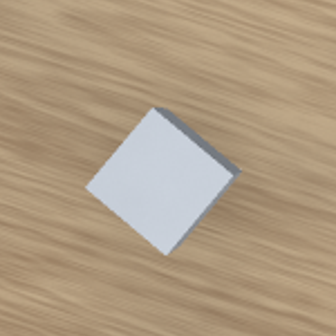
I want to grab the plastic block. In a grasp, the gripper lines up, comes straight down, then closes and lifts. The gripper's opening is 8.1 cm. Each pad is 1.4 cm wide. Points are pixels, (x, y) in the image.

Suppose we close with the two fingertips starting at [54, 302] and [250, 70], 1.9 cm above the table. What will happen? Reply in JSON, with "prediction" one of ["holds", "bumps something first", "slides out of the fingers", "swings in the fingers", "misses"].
{"prediction": "holds"}
